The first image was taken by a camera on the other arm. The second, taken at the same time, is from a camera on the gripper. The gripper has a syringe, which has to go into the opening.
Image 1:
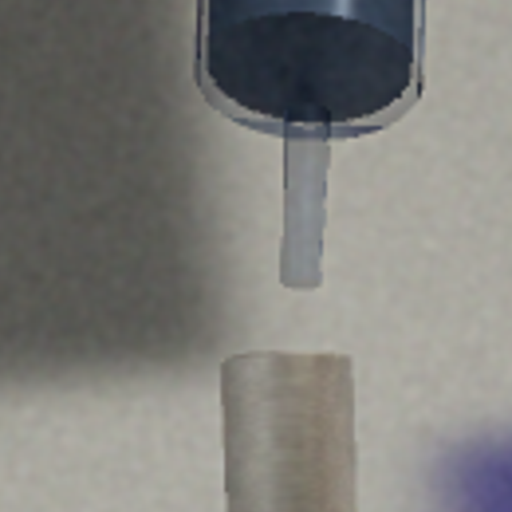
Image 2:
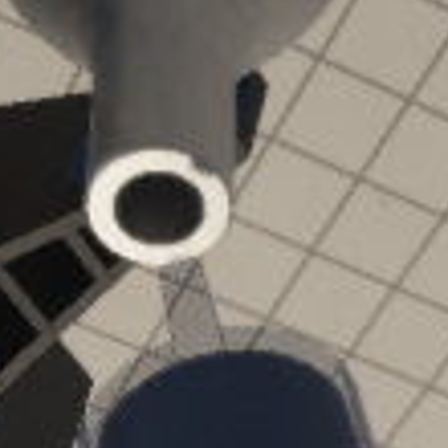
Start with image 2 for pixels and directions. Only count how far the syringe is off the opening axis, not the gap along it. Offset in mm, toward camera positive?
-0.7 mm

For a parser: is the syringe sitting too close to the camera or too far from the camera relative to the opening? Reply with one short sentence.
It is too far from the camera.

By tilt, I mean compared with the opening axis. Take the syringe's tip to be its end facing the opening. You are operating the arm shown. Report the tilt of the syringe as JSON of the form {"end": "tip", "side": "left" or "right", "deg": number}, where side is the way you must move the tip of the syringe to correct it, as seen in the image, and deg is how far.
{"end": "tip", "side": "right", "deg": 9.8}

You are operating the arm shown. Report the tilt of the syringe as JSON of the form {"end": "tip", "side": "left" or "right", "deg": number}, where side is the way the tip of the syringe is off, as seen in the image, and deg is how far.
{"end": "tip", "side": "left", "deg": 9.8}

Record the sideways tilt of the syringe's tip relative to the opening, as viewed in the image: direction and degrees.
Left, 9.8°

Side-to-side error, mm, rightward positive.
2.0 mm
